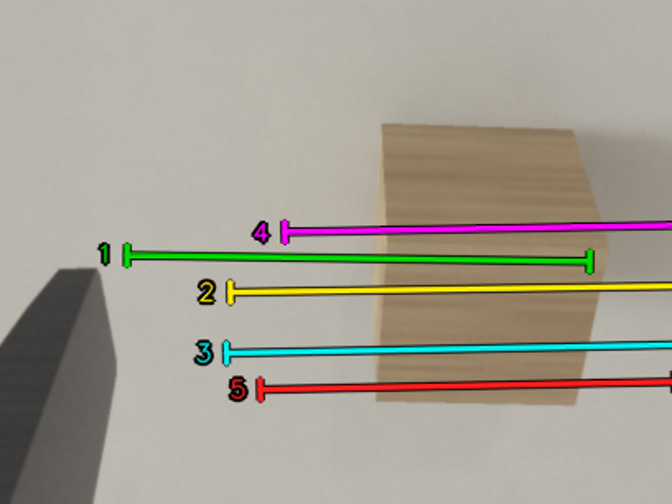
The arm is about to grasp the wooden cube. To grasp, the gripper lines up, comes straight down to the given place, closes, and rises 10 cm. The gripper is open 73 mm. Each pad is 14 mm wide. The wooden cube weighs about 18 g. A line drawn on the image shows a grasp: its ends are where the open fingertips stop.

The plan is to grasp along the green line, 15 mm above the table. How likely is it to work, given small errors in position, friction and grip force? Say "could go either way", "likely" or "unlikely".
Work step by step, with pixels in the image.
Open fingertips: [127, 255] and [589, 261]
Way in: clear.
The fingers overlap it by 16 mm from their tips.
Width at the pads: 30 mm
Once gripped, the pads press on it head-on.
Weight: about 18 g
Center of mass: [476, 262], 1 mm horizontally from the middle of where it's gripped
The pads can hold that.
Answer: likely
